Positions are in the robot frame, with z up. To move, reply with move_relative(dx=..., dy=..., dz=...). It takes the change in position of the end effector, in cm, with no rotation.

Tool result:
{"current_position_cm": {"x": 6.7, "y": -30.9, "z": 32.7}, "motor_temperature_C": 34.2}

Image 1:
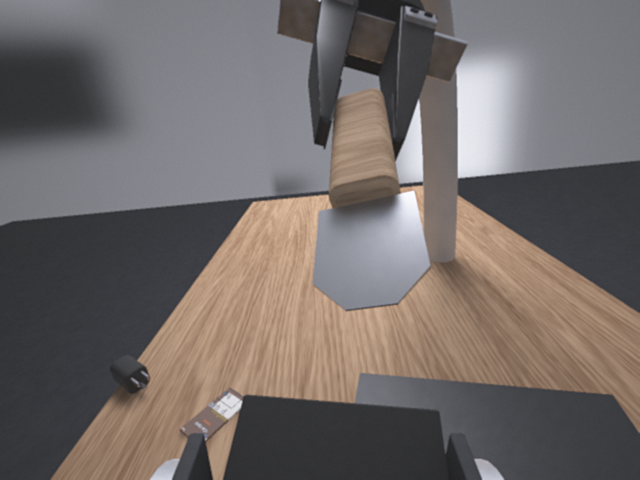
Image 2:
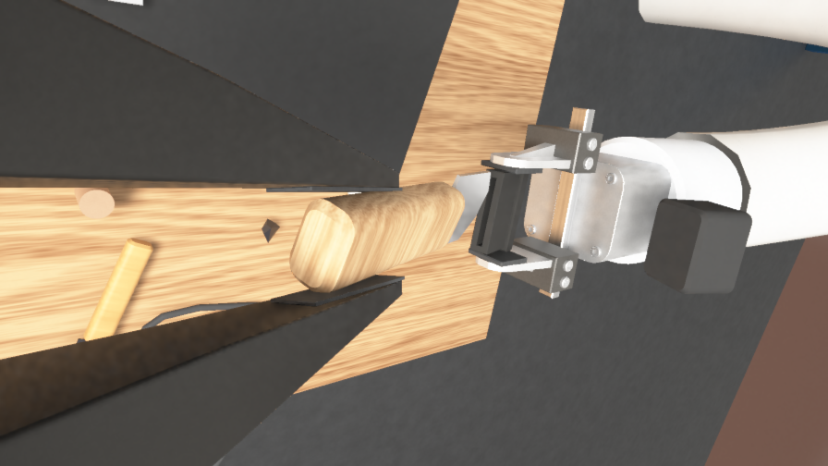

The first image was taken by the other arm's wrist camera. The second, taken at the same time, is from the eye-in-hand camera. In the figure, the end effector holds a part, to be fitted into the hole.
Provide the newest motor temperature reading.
34.2 C
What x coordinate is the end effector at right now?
6.7 cm
